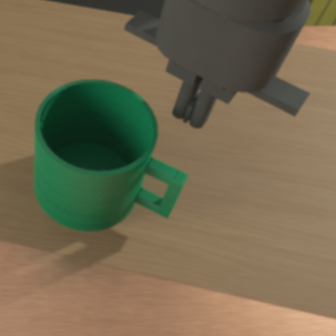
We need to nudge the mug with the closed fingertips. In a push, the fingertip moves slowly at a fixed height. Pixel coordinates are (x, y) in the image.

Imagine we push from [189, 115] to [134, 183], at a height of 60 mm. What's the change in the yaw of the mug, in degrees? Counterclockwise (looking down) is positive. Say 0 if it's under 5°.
-27
